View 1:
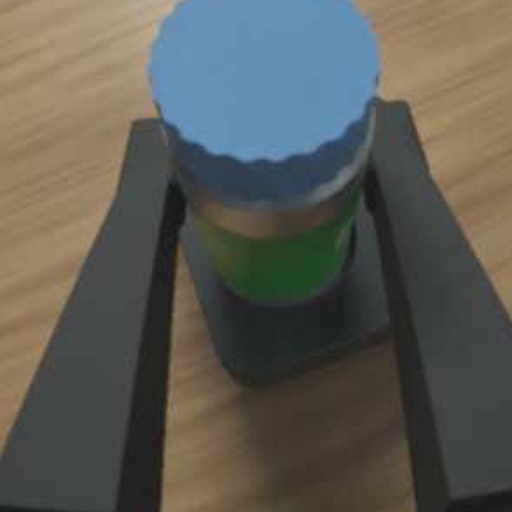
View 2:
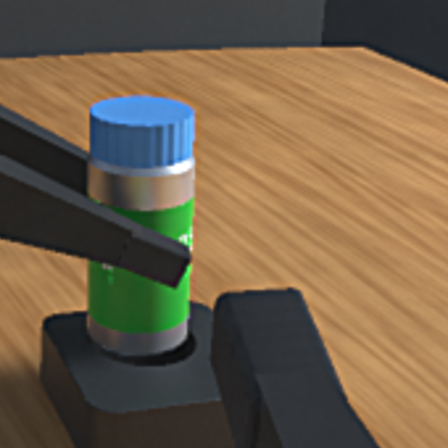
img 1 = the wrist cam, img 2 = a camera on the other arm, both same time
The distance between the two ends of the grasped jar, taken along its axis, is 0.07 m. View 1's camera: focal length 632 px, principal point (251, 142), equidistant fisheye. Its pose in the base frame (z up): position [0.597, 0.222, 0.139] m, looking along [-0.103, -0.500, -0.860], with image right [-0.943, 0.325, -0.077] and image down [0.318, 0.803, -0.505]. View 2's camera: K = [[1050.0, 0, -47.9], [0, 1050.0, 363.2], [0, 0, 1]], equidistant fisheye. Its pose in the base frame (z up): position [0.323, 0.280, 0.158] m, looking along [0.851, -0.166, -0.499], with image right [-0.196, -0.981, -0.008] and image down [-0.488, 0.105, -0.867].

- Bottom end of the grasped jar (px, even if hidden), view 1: (278, 242)
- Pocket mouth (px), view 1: (283, 236)
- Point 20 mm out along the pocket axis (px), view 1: (279, 198)
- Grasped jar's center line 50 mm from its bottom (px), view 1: (269, 134)
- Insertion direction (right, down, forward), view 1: [0.08, 0.50, 0.86]
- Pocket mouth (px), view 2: (142, 339)
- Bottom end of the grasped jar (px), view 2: (137, 334)
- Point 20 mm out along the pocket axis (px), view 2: (147, 279)
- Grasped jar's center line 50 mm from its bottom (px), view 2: (140, 179)
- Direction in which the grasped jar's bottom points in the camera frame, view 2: [0.06, 0.86, 0.50]
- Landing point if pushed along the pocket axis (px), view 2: (136, 337)
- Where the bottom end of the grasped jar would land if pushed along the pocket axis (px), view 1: (278, 243)

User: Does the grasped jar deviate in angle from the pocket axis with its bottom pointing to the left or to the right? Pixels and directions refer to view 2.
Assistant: Right

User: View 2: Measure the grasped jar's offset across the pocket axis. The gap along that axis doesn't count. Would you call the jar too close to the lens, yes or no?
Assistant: No

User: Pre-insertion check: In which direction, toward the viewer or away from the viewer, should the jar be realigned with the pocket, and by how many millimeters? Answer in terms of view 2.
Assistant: Toward the viewer, 1.0 mm

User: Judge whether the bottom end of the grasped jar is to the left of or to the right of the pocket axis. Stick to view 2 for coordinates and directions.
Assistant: Left

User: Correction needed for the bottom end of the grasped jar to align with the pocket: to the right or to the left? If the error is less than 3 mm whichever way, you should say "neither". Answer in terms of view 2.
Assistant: neither
